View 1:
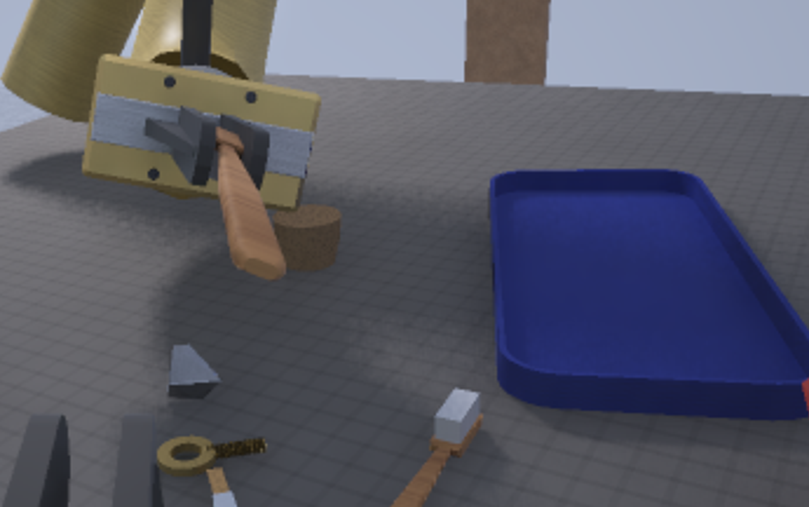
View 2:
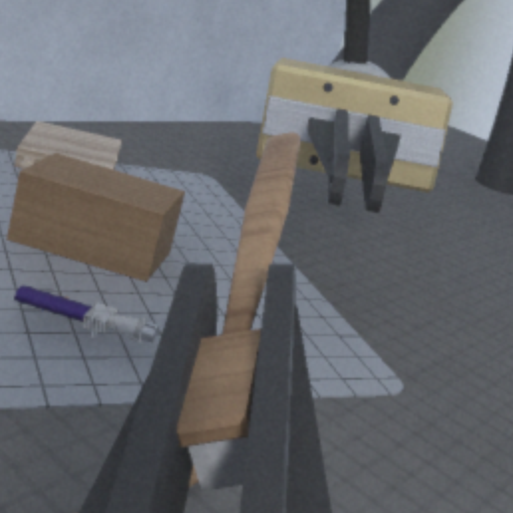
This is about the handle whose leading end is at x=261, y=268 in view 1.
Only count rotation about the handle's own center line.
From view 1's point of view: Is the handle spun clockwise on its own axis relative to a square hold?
Yes
